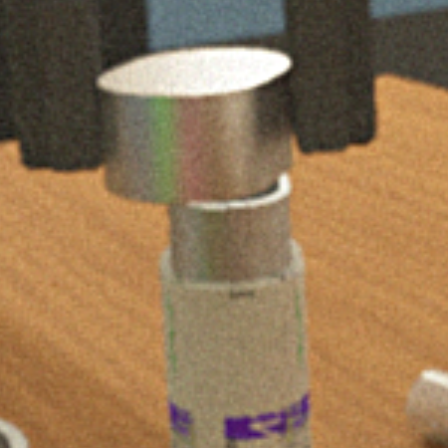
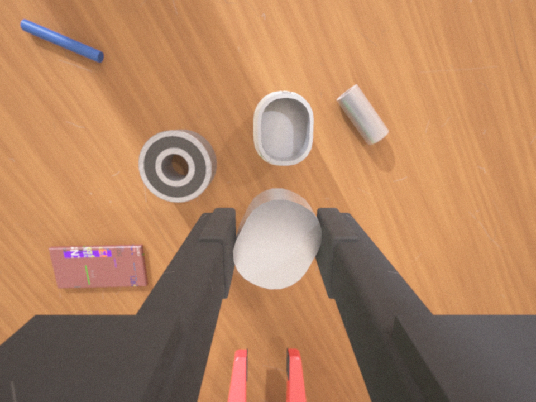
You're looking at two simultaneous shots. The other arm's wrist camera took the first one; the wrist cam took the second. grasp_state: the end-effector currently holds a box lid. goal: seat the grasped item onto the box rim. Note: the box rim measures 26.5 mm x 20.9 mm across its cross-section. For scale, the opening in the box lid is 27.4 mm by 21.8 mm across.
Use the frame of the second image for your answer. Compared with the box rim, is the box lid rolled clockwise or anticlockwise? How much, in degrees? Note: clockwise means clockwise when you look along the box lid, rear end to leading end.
26° clockwise
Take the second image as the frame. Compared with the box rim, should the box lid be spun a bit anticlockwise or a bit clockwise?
anticlockwise
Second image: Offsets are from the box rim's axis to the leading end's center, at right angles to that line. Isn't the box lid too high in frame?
No
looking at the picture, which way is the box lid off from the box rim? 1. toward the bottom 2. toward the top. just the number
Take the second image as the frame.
1
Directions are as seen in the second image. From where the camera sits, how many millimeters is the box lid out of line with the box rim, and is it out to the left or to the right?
4 mm, to the left
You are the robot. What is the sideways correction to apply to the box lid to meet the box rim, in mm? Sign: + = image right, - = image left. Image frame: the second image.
+4 mm
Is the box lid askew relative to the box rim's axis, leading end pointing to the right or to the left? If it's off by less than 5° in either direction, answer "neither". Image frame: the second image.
neither
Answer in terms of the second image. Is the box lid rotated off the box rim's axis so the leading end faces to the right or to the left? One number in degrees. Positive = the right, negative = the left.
0
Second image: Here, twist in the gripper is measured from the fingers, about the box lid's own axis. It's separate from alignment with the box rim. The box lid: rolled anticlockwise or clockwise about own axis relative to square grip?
Clockwise
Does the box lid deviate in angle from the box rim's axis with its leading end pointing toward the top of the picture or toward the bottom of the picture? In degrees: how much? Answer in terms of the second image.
0°
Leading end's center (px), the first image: [200, 175]
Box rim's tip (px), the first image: [227, 184]
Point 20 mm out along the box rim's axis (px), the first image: [221, 71]
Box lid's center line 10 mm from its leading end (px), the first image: [197, 109]
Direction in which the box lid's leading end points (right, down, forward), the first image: [0.05, 0.98, 0.18]
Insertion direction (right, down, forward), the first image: [0.05, 0.98, 0.18]
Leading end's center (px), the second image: [275, 228]
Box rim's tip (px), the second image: [285, 130]
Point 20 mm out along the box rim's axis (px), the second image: [290, 132]
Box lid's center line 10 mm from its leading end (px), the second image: [276, 239]
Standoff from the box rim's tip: 12 mm
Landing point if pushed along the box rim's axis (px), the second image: [273, 218]
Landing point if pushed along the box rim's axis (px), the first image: [204, 250]
